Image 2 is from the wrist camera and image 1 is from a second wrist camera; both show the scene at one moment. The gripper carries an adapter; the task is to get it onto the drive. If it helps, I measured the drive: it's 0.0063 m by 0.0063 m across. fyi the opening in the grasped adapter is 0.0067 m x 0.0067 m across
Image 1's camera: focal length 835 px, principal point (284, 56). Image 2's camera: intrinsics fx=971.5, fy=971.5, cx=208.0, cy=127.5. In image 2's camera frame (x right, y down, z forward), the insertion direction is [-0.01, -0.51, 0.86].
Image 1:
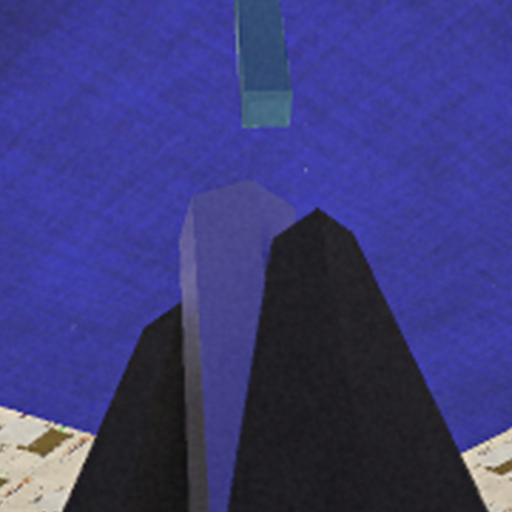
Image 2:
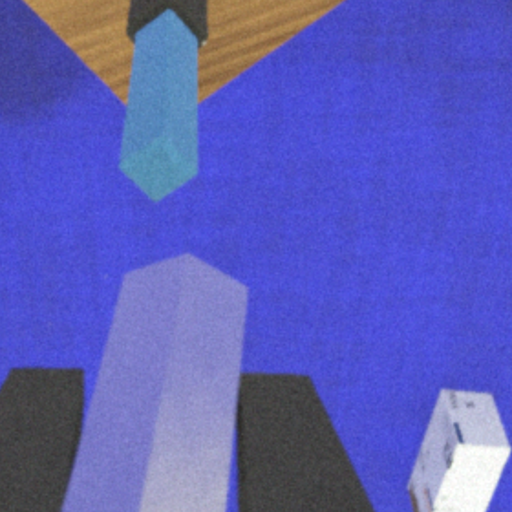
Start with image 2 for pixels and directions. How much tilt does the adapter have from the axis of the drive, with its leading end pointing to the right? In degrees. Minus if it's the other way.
6

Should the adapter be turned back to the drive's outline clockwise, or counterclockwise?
counterclockwise

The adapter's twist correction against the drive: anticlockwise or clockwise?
The twist correction is anticlockwise.

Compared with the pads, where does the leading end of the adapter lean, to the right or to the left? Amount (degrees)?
right, 7 degrees

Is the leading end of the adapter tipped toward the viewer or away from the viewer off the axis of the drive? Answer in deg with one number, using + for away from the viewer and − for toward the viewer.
-3

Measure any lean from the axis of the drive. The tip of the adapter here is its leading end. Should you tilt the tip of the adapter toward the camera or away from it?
away

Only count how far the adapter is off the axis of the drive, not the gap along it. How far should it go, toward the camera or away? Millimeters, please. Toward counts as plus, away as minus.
+3.5 mm

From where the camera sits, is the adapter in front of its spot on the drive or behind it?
behind

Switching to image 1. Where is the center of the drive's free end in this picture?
(267, 113)

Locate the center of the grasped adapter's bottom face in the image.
(236, 221)

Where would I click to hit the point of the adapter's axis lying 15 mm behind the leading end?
(249, 331)

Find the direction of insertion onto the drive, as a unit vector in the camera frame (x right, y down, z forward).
[-0.09, -0.64, 0.76]

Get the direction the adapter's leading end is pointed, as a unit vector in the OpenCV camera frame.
[-0.13, -0.55, 0.83]

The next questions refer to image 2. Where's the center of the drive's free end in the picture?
(158, 173)

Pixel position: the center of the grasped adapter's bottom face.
(185, 304)

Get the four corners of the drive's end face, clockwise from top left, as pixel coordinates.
(123, 170), (161, 144), (192, 176), (155, 201)

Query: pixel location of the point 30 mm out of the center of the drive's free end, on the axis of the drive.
(145, 374)

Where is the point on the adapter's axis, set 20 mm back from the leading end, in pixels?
(153, 482)

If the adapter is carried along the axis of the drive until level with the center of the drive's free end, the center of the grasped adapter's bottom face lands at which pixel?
(186, 200)

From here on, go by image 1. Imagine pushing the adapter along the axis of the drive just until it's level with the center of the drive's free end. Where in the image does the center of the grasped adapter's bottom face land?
(230, 115)
